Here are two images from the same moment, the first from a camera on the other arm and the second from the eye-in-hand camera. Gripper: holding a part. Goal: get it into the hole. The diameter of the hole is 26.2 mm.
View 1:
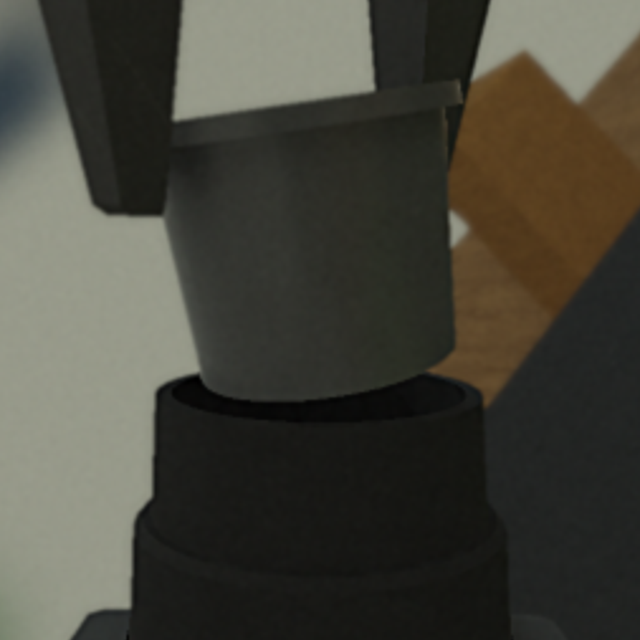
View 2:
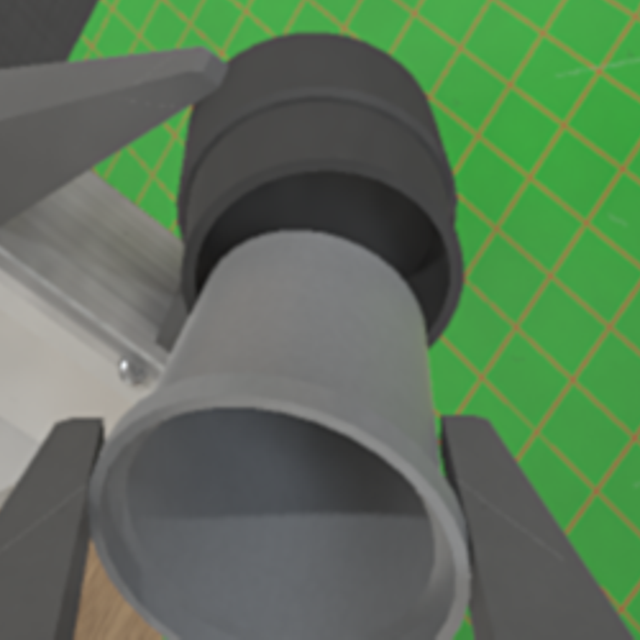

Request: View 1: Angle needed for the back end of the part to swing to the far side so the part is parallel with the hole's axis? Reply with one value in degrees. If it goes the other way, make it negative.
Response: 7

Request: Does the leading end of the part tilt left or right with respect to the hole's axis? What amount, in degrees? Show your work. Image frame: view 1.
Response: Leading end at (328,355)
20 mm back along its center line: (295,128)
If it were straight, that would be at (327,127)
The difference has a component of 31.6 px left
At about 11.1 px/mm, that's 31.6 / 11.1 = 2.8 mm
Its back end leans asin(2.8 / 20) = 8° that way, so its leading end points right
Answer: Right, 8 degrees

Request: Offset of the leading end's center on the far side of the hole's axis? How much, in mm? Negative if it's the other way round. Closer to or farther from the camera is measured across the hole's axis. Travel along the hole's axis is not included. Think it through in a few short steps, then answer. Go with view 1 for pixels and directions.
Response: View 1: leading end at (328,355), hole at (318,389)
View 2: leading end at (311,326), hole at (322,279)
Let g be the gap along the axis, d the offset away from view 1's camera, and s the offset to the right in view 1
s ≈ 0.9 mm
In view 1 it looks 2.8 mm out along the axis: 0.98 g + 0.18 d = 2.8
In view 2 it looks -1.4 mm across the axis (right is positive): 0.76 d + 0.65 s = -1.4
Solving: g = 3.3 mm, d = -2.6 mm
Answer: -2.6

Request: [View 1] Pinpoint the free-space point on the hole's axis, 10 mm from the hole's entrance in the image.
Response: (317,274)

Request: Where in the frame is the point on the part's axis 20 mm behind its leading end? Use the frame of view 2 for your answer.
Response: (275,524)

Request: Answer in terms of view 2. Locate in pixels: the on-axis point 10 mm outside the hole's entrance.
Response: (329,361)

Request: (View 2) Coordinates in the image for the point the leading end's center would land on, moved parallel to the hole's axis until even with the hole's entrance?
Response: (310,300)

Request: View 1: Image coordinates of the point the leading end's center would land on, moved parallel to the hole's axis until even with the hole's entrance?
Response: (328,395)
